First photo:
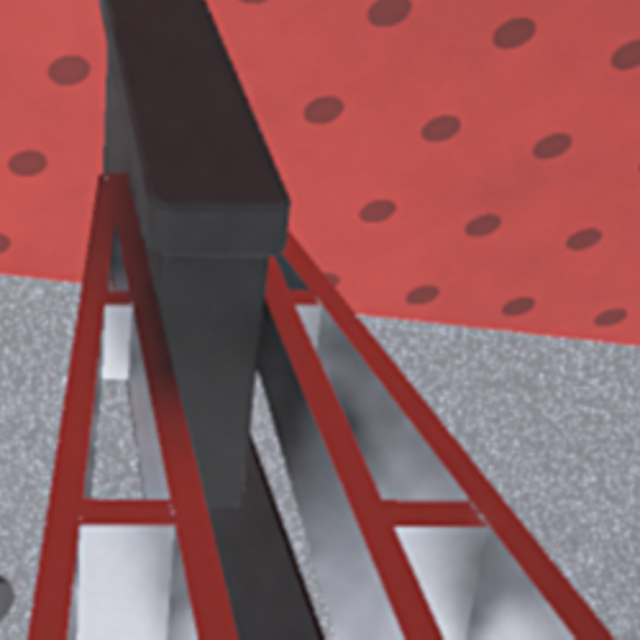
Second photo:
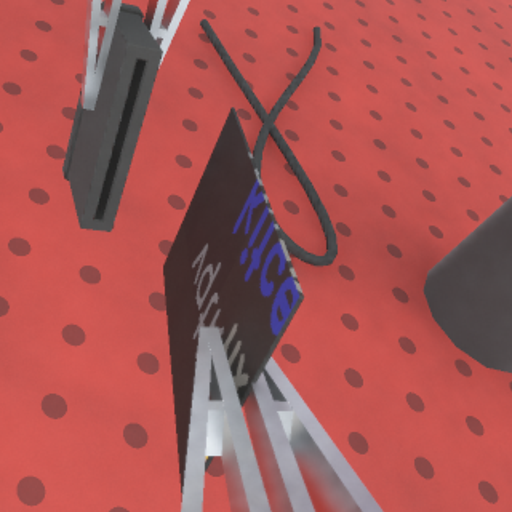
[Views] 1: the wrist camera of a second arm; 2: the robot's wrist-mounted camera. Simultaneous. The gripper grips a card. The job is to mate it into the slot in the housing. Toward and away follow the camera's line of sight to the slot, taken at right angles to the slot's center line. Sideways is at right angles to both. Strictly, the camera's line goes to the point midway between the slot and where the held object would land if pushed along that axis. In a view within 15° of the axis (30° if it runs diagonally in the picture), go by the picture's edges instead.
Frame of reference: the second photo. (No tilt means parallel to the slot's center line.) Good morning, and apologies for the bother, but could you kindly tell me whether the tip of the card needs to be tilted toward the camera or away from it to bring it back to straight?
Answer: Toward
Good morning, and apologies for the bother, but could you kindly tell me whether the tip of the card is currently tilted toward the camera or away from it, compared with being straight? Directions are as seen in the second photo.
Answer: Away
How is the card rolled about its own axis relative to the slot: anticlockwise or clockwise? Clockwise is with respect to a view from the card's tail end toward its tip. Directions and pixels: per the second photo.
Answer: Clockwise
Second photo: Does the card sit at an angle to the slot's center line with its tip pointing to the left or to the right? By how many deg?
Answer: 8 degrees right
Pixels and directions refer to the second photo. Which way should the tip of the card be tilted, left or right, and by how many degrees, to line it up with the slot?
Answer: Left, 8 degrees
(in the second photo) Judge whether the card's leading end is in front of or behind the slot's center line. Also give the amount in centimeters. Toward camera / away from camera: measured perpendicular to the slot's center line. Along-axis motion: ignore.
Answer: 0.90 cm behind
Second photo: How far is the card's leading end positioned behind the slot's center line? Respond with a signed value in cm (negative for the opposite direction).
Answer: 0.90
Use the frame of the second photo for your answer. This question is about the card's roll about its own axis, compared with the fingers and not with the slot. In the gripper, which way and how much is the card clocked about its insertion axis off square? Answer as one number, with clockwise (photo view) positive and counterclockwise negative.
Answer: 18°
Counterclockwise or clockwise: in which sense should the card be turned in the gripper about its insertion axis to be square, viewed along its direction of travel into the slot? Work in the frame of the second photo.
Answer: Counterclockwise
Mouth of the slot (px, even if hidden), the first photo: (158, 327)
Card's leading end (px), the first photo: (269, 490)
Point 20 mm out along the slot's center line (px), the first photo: (151, 437)
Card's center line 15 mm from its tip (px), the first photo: (242, 562)
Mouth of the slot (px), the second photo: (119, 145)
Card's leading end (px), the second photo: (196, 192)
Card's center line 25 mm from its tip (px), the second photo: (204, 237)
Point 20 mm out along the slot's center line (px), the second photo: (130, 176)
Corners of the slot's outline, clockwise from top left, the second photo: (137, 60), (146, 61), (102, 220), (94, 219)
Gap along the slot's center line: 2.82 cm
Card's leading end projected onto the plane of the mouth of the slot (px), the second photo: (173, 147)
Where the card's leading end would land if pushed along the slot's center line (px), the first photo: (288, 337)
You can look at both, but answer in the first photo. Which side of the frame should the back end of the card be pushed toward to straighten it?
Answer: Right
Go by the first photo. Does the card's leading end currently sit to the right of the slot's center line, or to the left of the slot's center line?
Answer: Right
